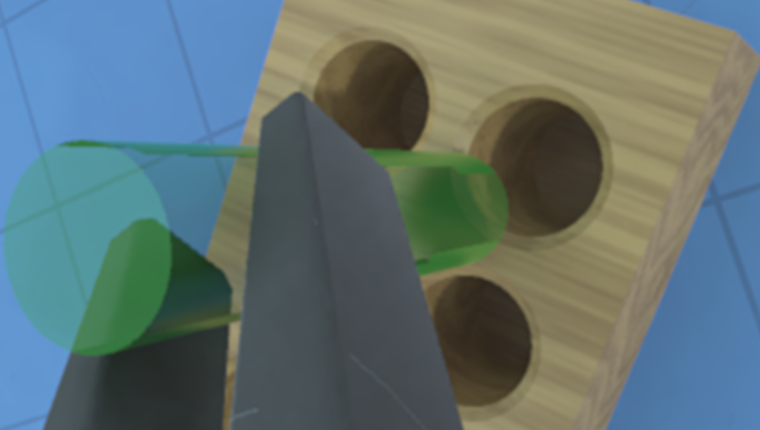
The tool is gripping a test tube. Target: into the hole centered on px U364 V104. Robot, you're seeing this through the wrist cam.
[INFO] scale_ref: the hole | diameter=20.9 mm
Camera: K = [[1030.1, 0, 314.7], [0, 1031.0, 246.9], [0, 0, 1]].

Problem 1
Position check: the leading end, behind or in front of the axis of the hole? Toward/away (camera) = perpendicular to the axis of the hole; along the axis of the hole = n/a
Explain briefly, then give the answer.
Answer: Leading end at [455, 209], hole at [364, 104]
Gap along the axis ≈ 0.2 mm
Pushed straight in, it lands at [455, 209]
Its miss has a component of 94.5 px toward the viewer
Scale that way ≈ 5.9 px/mm
Offset = 94.5 / 5.9 = 16.0 mm
Final answer: In front
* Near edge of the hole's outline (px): [425, 104]
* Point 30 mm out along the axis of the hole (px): [267, 92]
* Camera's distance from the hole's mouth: 16.6 cm
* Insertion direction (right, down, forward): [0.47, -0.07, 0.88]
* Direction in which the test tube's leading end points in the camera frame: [0.47, -0.07, 0.88]
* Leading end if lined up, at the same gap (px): [363, 104]
